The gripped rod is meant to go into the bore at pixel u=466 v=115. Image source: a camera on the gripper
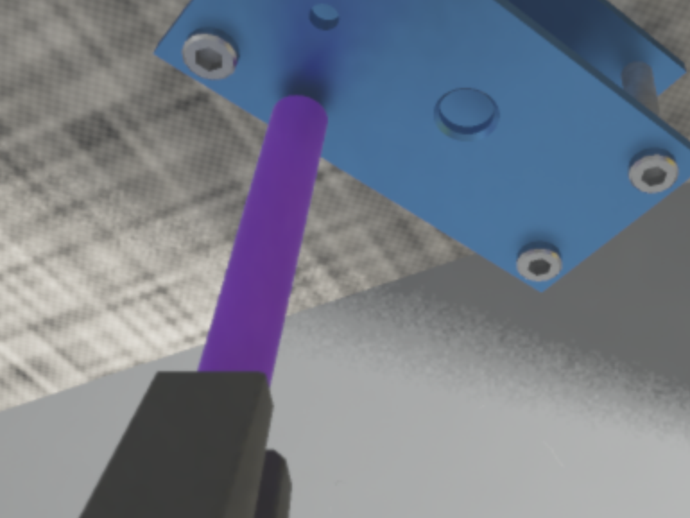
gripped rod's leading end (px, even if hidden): [301, 114]
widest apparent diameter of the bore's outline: 56 px
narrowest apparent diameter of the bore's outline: 45 px
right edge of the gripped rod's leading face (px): [321, 117]
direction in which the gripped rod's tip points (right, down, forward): [0.00, -0.67, 0.75]
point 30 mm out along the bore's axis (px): [458, 274]
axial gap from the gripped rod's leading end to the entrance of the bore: 1.8 mm
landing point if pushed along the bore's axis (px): [303, 106]
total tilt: 0°
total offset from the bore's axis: 21.9 mm
